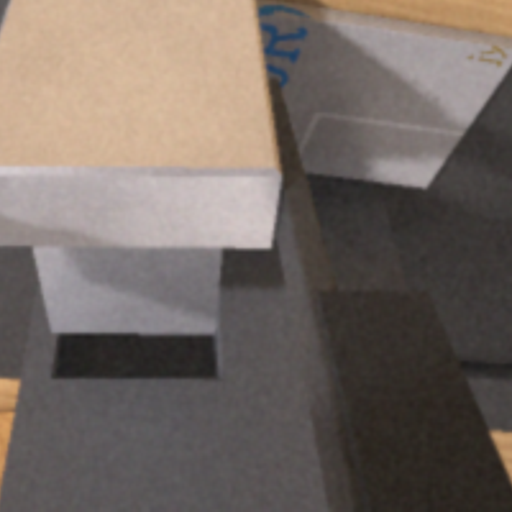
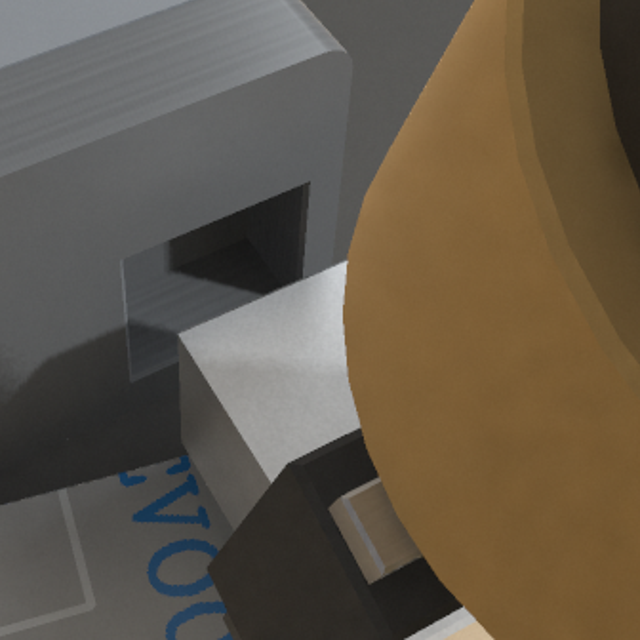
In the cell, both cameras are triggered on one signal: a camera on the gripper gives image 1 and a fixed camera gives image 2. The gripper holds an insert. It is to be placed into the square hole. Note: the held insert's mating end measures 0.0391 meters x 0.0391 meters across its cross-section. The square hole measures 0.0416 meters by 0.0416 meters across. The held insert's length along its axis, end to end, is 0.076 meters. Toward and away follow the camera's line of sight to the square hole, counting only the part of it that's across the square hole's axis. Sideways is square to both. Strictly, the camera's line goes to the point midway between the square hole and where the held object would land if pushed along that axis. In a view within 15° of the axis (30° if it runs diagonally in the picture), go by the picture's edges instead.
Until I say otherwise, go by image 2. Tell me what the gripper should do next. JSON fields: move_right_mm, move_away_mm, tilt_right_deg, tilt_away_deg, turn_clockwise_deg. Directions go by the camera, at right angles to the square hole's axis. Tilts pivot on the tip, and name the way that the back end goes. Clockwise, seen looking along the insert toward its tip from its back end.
{"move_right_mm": -0.3, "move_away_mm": 0.2, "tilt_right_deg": 0, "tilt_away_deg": 0, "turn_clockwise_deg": 0}
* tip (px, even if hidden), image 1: (138, 252)
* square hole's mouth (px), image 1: (141, 287)
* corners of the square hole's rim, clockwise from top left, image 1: (78, 216), (211, 216), (218, 374), (55, 374)
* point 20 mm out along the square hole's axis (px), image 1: (139, 249)
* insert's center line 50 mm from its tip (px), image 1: (131, 131)
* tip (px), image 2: (262, 348)
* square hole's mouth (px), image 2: (217, 285)
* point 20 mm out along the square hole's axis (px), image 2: (264, 354)
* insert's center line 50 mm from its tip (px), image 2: (396, 548)
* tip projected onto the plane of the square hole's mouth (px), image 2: (218, 284)
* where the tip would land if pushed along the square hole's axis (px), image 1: (140, 288)
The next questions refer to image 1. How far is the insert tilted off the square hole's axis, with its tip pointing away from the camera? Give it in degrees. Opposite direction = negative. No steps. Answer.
0.0
